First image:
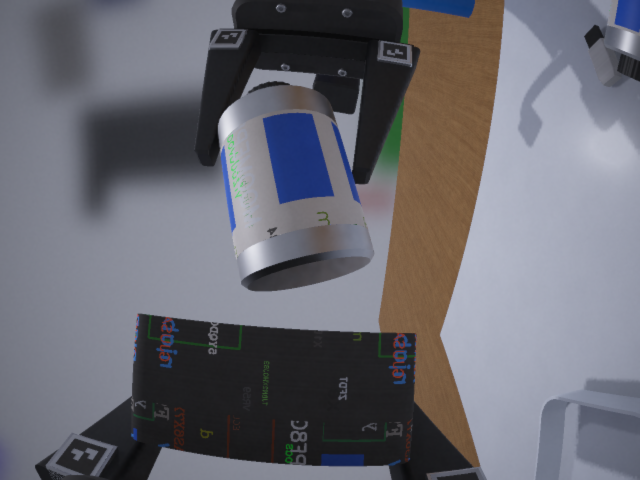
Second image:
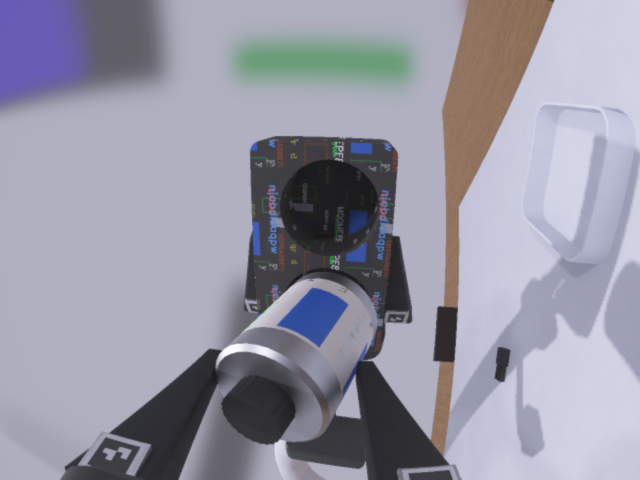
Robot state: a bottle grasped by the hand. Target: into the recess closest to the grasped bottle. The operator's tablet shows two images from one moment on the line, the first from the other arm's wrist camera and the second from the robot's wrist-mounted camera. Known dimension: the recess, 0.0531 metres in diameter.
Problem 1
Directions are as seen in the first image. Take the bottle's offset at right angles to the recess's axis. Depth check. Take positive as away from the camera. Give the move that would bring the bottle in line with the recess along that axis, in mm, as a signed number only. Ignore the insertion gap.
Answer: -10
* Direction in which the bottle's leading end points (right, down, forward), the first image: [0.23, 0.94, -0.26]
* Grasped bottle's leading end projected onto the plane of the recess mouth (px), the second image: (335, 294)
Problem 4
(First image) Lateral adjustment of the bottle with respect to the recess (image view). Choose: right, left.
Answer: Left
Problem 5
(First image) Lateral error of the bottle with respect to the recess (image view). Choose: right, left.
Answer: Right
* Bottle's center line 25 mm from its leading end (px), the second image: (312, 339)
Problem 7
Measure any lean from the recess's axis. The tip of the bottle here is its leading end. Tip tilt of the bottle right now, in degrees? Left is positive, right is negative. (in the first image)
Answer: -16.0°
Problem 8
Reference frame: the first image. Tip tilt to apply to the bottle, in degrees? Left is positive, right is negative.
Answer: +16.0°
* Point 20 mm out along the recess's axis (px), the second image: (322, 327)
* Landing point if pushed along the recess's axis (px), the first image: (306, 331)
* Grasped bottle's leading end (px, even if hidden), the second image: (331, 313)
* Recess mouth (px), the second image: (326, 308)
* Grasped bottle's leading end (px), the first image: (309, 276)
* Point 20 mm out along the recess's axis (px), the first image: (295, 271)
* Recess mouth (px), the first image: (292, 330)
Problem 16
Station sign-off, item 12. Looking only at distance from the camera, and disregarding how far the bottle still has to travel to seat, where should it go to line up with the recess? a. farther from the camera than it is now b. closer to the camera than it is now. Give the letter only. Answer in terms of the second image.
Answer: a
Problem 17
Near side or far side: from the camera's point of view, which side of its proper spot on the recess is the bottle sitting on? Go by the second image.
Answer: Near side
